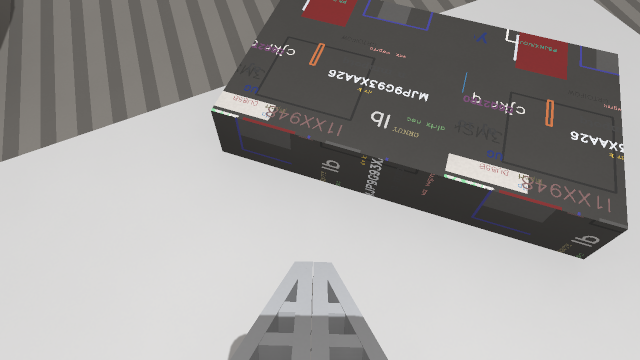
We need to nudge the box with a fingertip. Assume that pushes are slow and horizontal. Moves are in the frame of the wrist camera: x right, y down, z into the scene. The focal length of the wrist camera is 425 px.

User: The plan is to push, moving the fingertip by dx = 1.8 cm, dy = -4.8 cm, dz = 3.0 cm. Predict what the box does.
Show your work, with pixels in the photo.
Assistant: The push goes from (312, 275) to (367, 112).
In the photo, it goes mostly up.
The center of mass is at (420, 102). Projected to the push's height, it's at (424, 90).
The push's line passes left of the center of mass.
Pushing up, left of the center of mass, turns it clockwise.
Answer: It slides, and turns clockwise by about 10° (seen from above).
